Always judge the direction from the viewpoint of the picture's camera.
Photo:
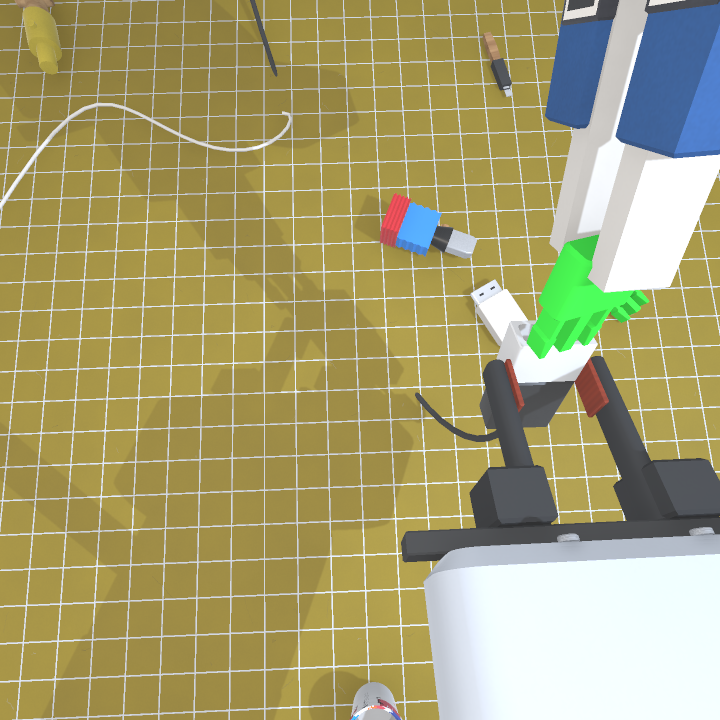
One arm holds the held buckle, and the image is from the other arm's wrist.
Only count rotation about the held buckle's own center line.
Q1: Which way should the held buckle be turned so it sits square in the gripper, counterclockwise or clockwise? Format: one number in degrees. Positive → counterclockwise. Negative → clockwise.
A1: -17
